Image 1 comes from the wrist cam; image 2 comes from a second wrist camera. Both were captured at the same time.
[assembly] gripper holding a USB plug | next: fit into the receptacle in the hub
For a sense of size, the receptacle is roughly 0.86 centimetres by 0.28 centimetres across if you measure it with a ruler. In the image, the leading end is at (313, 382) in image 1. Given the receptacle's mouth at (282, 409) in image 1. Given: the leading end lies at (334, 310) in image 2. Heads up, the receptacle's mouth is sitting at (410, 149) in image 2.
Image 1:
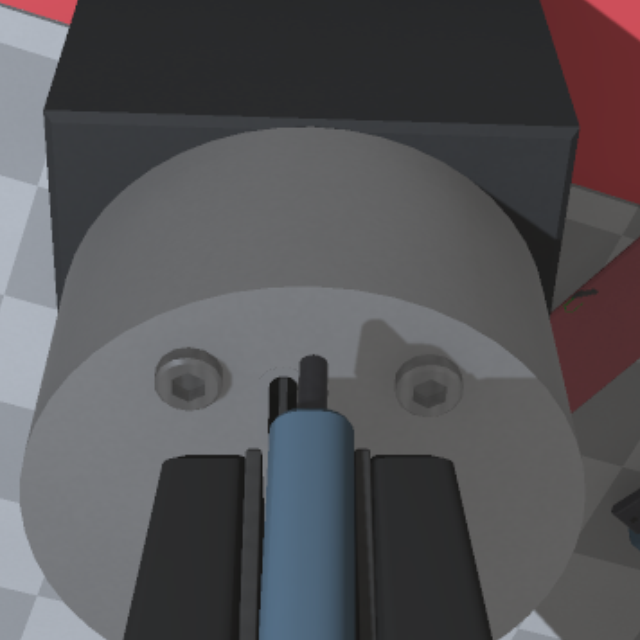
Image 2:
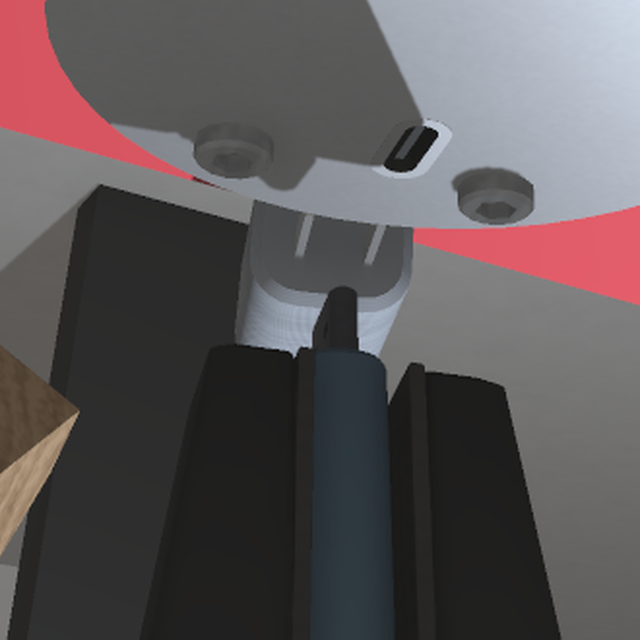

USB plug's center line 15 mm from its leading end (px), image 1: (310, 527)
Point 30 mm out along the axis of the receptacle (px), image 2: (396, 508)
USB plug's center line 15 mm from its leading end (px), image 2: (335, 470)
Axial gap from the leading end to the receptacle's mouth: 10.2 mm
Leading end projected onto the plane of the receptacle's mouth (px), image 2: (341, 204)
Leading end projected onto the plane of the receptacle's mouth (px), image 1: (313, 312)

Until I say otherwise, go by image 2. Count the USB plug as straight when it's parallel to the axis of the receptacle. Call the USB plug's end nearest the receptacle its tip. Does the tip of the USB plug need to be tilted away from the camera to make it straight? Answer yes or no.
no

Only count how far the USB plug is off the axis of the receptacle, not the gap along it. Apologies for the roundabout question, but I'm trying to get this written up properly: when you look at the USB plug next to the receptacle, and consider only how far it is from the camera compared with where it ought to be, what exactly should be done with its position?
Move it closer to the camera

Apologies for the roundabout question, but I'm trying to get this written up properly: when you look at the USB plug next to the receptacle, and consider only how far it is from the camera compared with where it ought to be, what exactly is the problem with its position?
It's too far from the camera

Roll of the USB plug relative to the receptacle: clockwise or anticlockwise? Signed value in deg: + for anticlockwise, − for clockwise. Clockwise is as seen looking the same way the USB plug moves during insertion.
2

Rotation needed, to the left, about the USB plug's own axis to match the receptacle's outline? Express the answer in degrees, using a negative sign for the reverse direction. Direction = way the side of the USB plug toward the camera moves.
-2

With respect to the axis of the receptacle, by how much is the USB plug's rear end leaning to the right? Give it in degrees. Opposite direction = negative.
4

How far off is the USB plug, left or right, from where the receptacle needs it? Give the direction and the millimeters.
5.7 mm left
